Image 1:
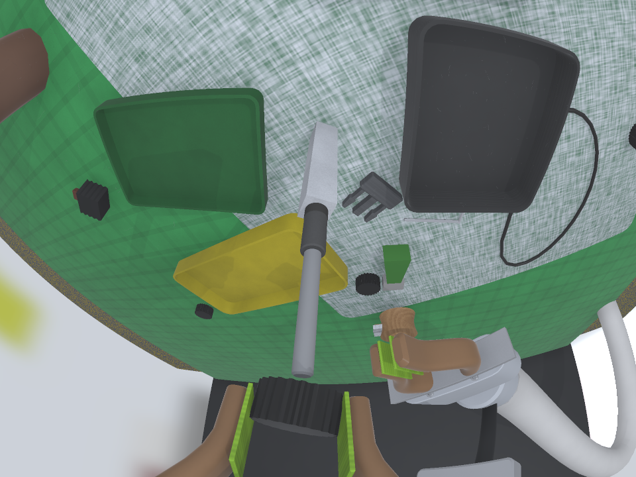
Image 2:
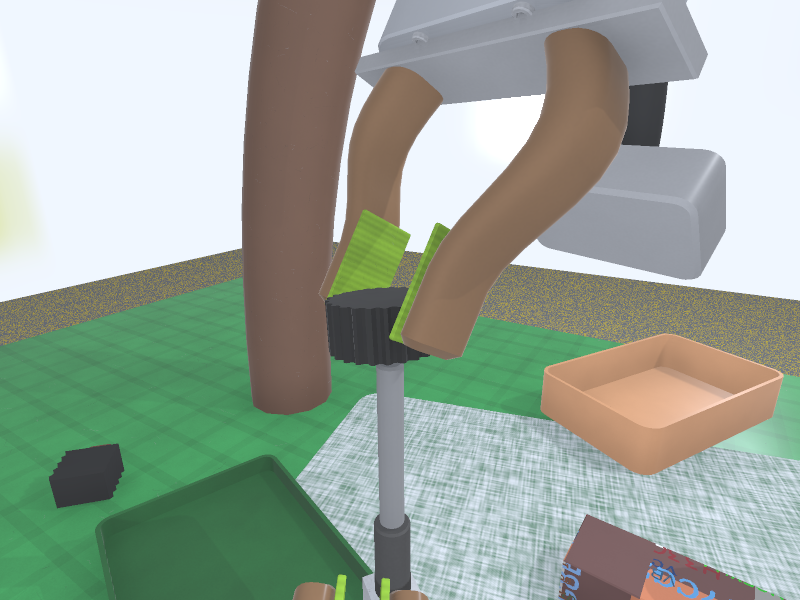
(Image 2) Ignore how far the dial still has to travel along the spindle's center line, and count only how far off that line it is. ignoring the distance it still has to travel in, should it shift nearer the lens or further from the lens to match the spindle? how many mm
further from the lens, 1.0 mm
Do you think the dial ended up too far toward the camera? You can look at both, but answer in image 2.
Yes
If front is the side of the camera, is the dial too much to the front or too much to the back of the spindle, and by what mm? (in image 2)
Too much to the front, 1.0 mm.
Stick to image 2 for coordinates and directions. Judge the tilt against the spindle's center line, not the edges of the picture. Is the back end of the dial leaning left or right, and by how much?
Left, 2°
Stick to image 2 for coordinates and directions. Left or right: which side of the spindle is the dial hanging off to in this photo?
left
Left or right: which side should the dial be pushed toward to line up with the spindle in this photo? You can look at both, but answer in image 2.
right
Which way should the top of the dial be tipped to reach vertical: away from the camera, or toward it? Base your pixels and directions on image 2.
toward
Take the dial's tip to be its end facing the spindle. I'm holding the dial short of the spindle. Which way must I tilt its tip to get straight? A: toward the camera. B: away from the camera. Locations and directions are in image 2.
B
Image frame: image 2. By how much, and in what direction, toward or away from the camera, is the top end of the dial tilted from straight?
7° away from the camera
